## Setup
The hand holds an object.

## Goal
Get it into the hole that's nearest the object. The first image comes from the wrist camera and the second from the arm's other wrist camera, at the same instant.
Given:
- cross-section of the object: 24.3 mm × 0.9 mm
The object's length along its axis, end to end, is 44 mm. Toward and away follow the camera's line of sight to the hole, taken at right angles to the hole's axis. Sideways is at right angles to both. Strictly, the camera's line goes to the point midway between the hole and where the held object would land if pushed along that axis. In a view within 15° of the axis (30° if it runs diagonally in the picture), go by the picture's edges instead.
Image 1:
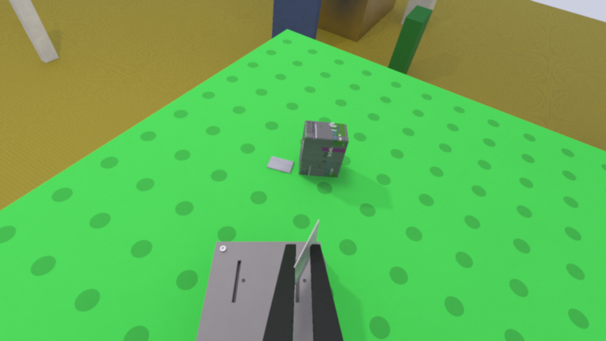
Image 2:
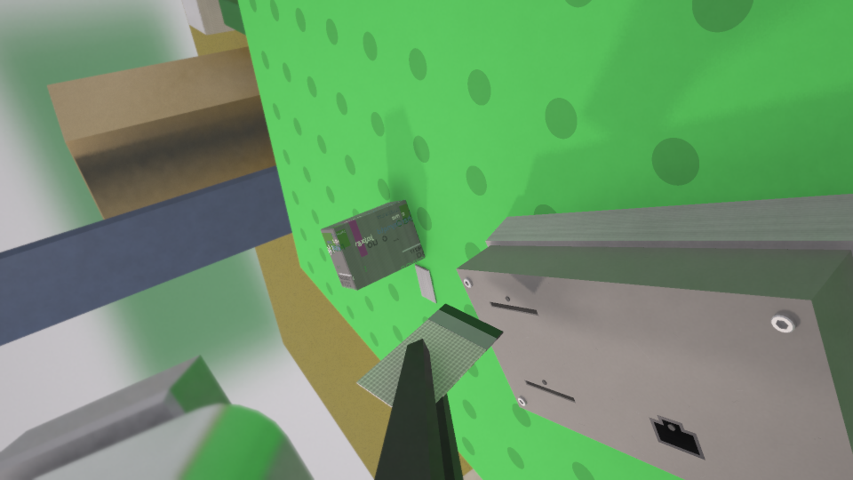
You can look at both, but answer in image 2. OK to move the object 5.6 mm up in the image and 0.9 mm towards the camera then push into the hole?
Not yet. That move goes the wrong way. Swing the object's tail end 5.6 degrees up in the image and 11.2 degrees away from the camera, pivoting on its tip. Turn it 27.4 degrees counterclockwise, as seen from its tail end. Shift the object 5.6 mm down in the image and 0.9 mm towards the camera. Then guide it straight in.

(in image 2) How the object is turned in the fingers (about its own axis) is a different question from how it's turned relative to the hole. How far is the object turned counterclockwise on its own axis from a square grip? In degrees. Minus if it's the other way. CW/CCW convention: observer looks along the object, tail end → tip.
-27.4
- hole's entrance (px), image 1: [297, 280]
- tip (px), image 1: [305, 264]
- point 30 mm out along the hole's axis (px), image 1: [297, 257]
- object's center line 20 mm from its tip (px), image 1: [306, 256]
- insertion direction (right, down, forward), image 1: [0.00, 0.66, 0.75]
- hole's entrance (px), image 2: [512, 308]
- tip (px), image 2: [473, 317]
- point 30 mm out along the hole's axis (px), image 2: [449, 357]
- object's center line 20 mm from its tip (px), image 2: [437, 352]
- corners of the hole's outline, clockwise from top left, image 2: [489, 302], [535, 310], [537, 315], [491, 306]
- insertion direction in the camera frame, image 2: [0.76, -0.48, 0.44]
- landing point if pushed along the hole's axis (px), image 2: [501, 296]
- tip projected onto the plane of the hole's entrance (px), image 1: [305, 275]

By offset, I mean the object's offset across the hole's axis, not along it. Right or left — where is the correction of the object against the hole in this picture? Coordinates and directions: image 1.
Left

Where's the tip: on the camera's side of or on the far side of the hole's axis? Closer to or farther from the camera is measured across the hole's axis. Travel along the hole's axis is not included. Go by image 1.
far side

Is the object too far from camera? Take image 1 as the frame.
Yes
